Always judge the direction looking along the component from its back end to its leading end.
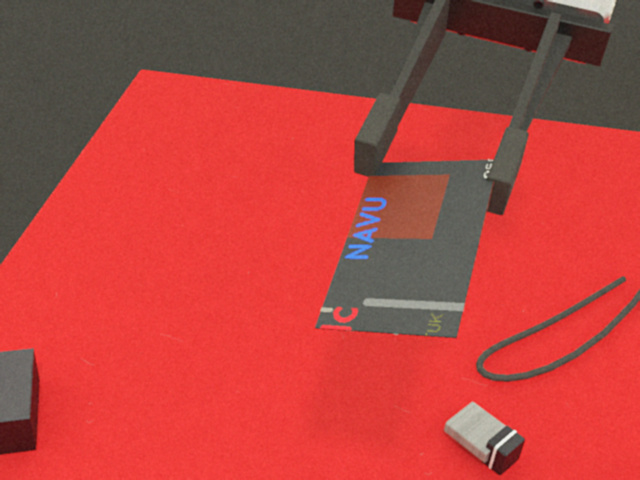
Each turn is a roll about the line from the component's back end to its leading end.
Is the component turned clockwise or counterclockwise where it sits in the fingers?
Clockwise

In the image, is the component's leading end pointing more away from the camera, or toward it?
Toward

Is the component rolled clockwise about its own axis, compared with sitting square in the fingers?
Yes
